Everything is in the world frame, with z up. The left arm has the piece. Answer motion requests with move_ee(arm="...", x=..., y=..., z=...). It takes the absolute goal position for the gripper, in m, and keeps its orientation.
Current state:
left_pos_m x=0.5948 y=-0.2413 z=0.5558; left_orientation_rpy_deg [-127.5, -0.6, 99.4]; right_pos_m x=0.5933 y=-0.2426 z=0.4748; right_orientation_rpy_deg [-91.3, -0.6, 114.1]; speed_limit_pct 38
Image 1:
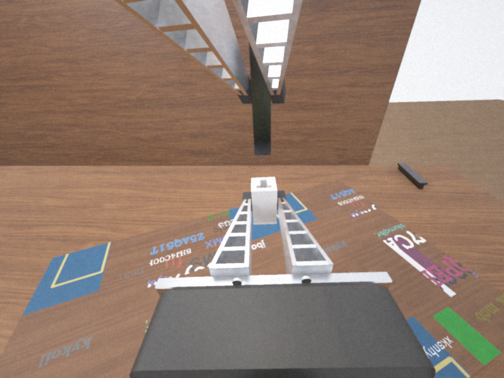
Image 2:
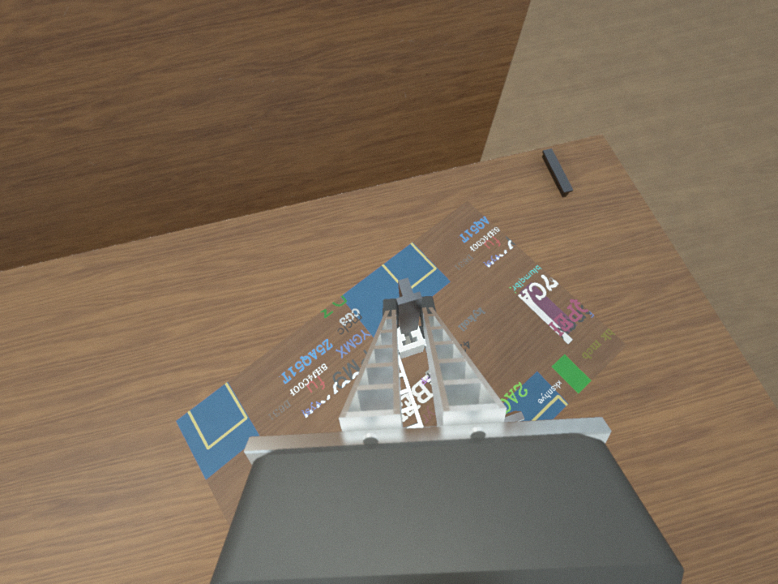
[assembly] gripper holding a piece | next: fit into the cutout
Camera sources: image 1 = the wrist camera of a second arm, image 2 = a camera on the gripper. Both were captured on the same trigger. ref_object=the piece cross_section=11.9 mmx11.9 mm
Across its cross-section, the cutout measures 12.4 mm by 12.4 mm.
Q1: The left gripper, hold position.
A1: move_ee(arm="left", x=0.5948, y=-0.2413, z=0.5558)
